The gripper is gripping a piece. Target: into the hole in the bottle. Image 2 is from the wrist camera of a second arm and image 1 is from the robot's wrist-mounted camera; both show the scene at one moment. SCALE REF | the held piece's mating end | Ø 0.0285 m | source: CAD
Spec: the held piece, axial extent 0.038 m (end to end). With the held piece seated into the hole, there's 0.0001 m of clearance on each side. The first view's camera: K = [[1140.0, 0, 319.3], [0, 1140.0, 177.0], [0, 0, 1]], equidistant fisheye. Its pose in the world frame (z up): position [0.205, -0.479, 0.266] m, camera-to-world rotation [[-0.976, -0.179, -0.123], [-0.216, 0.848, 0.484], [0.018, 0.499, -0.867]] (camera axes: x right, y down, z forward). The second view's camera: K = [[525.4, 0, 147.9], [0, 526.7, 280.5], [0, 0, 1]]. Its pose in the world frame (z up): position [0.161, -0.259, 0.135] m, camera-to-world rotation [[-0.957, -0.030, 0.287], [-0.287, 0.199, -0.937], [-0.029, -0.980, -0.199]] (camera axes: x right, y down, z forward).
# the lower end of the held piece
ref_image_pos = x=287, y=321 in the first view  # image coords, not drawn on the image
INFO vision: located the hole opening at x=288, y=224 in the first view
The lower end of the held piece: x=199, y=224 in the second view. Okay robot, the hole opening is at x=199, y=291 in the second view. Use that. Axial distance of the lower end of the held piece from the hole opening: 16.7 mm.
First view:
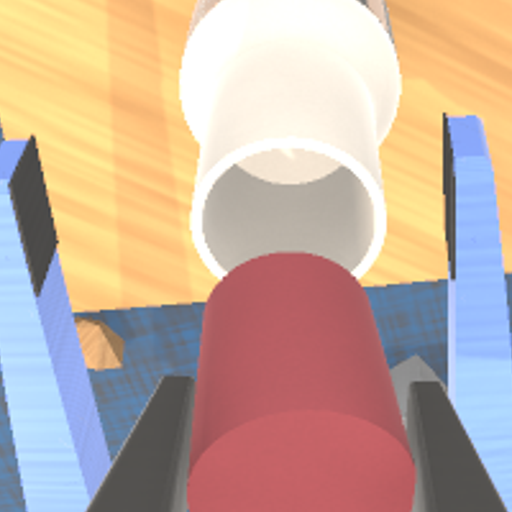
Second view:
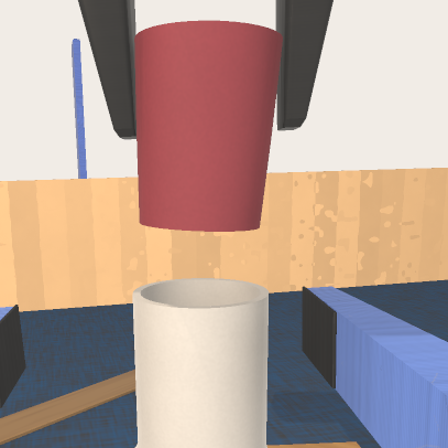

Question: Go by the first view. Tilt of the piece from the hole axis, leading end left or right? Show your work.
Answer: Leading end at x=287, y=321
30 mm back along its center line: x=299, y=455
If it were straight, that would be at x=286, y=454
The difference has a component of 12.7 px right
At about 7.41 px/mm, that's 12.7 / 7.41 = 1.7 mm
Its tail end leans asin(1.7 / 30) = 3° that way, so its leading end points left
Final answer: Left
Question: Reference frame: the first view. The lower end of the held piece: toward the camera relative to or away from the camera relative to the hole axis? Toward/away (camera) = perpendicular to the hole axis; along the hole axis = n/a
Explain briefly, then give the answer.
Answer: The first view: leading end at x=287, y=321, hole at x=288, y=224
The second view: leading end at x=199, y=224, hole at x=199, y=291
Let g be the gap along the axis, d the offset away from the first view's camera, and s the offset to the right in the first view
s ≈ 0.0 mm
In the first view it looks 15.2 mm out along the axis: 0.53 g + 0.85 d = 15.2
In the second view it looks 14.7 mm out along the axis: 0.98 g - 0.22 d = 14.7
Solving: g = 16.7 mm, d = 7.5 mm
Final answer: Away
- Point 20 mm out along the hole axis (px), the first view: x=287, y=295
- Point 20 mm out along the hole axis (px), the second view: x=199, y=207
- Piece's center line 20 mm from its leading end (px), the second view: x=203, y=130
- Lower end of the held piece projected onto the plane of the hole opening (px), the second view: x=199, y=298
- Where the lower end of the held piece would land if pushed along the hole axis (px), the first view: x=288, y=261
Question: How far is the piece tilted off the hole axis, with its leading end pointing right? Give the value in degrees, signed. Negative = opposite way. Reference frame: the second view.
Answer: -3
